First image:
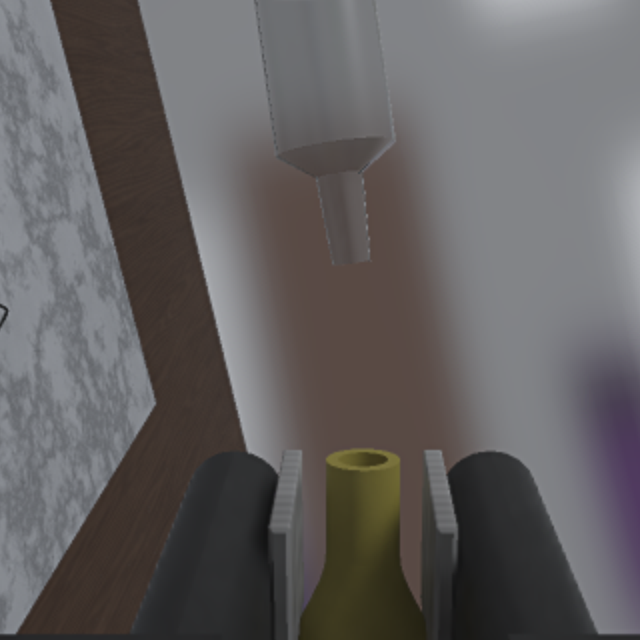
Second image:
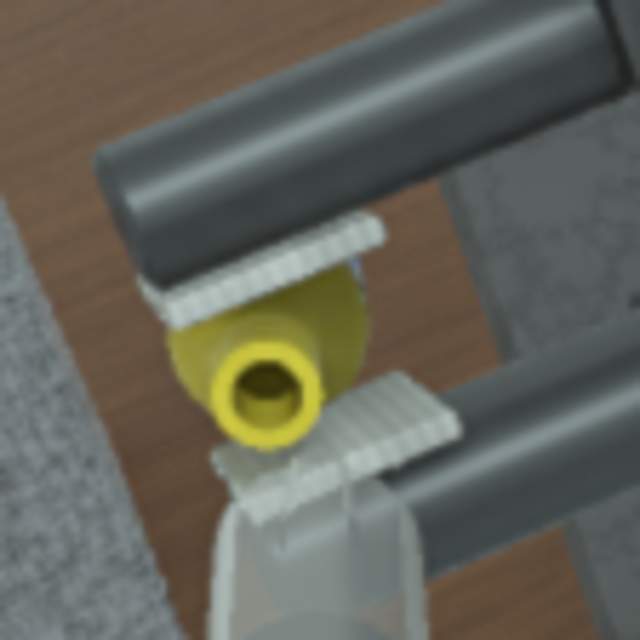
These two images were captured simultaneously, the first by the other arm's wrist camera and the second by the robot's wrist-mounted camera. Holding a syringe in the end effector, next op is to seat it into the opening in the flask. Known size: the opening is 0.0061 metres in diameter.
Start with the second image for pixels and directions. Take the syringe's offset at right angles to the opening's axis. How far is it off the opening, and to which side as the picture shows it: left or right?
3.9 mm to the right
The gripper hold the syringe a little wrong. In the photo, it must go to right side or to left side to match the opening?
Left side
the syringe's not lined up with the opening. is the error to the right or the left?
to the right
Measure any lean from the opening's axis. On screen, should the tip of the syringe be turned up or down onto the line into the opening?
down
